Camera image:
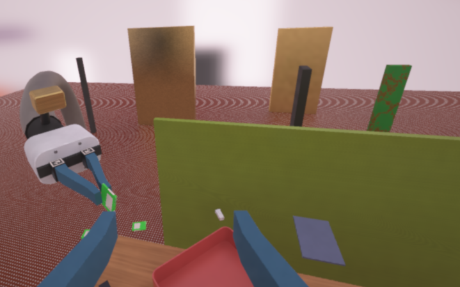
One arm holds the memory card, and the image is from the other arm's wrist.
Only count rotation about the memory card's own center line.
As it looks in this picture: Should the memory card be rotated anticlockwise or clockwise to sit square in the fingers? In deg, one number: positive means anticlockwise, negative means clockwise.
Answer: 15.9
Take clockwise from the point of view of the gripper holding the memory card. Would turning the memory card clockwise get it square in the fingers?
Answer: Yes
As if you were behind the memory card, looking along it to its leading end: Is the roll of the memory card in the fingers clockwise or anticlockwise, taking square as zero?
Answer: Anticlockwise
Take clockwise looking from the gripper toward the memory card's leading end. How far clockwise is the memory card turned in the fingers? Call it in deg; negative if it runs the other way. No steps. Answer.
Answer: -15.9
